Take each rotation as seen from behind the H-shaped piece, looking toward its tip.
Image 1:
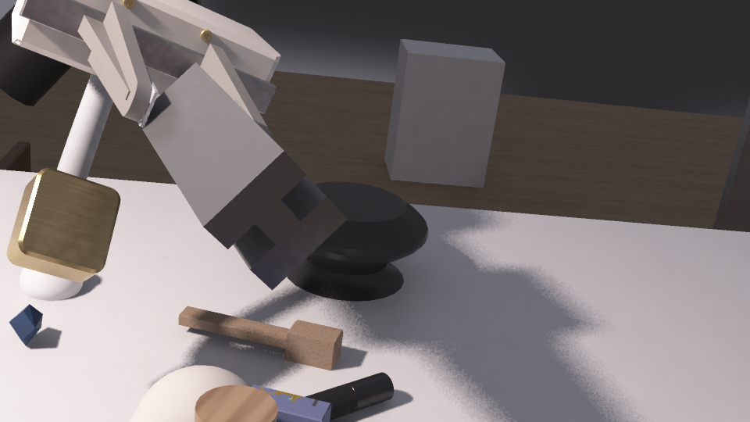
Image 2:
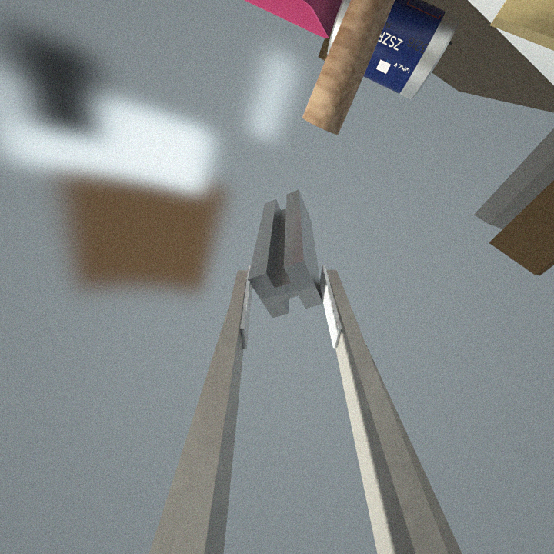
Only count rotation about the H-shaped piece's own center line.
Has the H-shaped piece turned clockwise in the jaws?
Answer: No
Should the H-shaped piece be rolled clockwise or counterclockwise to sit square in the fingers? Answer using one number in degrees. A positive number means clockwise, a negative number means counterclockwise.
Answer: 24
